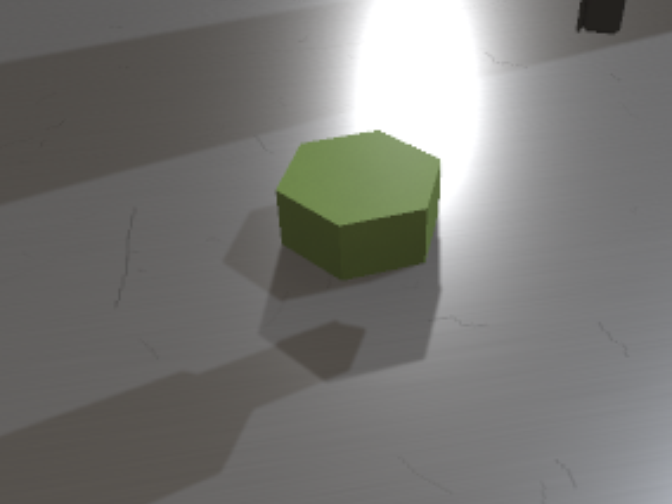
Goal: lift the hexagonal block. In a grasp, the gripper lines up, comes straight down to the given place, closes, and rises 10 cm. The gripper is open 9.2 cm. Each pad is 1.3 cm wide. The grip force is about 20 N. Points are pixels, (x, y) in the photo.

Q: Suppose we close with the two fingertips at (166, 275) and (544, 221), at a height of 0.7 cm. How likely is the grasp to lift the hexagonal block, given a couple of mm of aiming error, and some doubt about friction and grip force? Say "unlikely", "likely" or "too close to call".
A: too close to call
